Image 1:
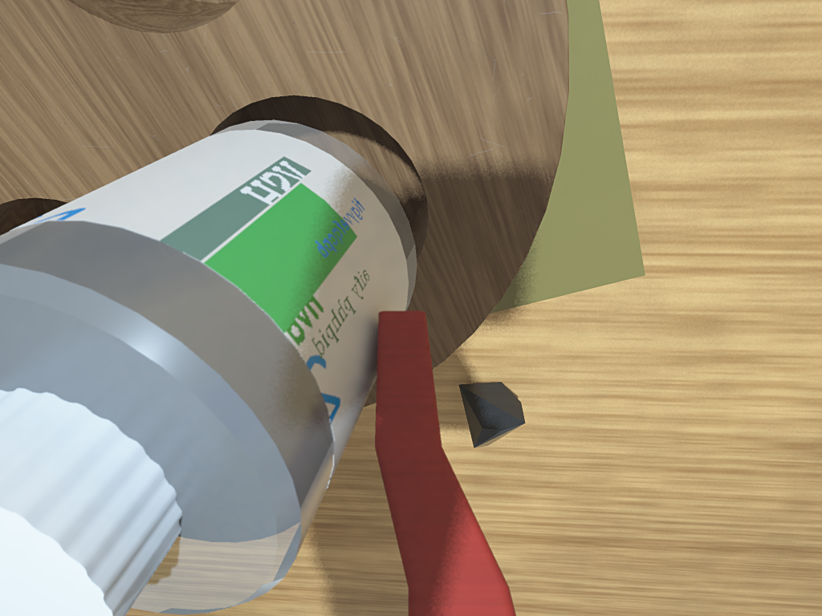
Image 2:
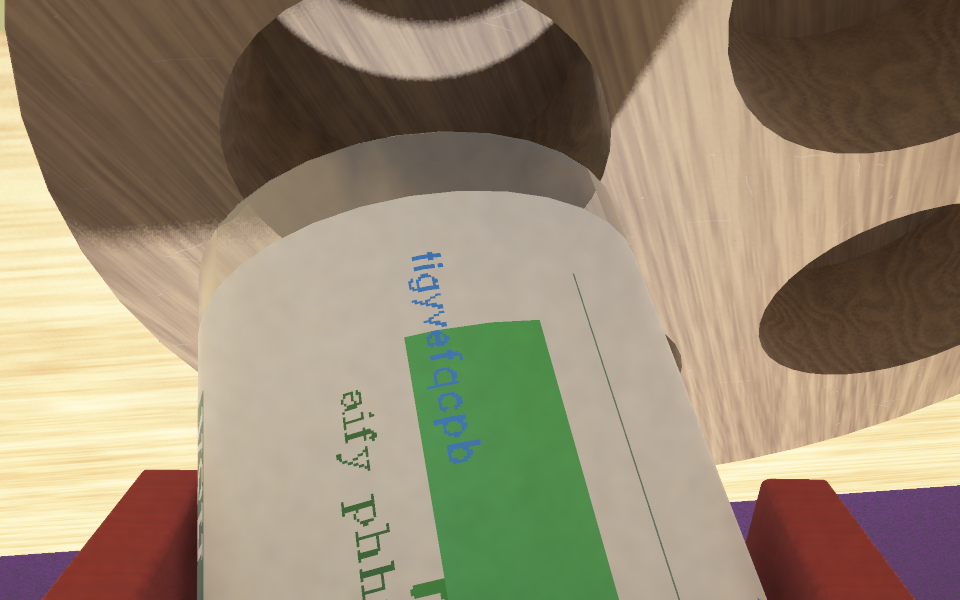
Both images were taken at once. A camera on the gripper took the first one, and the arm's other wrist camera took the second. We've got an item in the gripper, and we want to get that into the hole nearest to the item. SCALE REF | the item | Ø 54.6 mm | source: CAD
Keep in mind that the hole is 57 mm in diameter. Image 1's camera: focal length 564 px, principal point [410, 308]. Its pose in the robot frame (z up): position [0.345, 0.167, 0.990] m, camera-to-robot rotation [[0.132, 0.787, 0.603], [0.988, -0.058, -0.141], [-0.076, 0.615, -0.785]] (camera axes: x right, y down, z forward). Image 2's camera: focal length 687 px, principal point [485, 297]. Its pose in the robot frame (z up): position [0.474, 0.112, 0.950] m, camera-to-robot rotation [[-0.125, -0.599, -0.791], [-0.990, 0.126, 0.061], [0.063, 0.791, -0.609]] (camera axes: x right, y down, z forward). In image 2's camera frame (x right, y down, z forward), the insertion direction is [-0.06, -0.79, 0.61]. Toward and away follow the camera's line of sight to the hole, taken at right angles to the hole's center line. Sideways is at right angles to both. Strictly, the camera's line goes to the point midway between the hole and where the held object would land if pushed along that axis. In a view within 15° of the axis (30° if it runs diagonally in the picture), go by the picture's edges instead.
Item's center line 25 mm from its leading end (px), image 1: [239, 307]
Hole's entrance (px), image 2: [420, 161]
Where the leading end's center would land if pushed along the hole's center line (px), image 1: [313, 206]
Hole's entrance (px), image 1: [311, 214]
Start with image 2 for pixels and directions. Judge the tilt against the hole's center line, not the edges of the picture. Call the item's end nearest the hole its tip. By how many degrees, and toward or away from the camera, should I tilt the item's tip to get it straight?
6 degrees, away from the camera.
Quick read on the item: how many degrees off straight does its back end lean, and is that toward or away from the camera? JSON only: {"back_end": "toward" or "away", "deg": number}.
{"back_end": "away", "deg": 6}
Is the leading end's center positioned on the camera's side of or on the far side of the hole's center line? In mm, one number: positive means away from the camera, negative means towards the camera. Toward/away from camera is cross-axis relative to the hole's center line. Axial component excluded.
2.2
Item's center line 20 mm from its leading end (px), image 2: [443, 404]
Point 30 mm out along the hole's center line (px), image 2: [422, 324]
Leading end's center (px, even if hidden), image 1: [294, 248]
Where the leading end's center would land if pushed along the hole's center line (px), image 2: [417, 172]
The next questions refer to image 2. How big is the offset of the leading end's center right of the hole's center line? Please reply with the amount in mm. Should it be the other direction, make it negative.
-0.6
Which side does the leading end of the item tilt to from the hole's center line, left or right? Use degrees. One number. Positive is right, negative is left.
-9
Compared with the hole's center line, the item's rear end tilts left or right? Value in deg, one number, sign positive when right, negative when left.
9
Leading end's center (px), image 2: [417, 268]
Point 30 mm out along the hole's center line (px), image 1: [279, 286]
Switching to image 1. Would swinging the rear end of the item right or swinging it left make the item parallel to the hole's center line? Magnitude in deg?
11° right
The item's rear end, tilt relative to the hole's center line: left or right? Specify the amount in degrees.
11° left
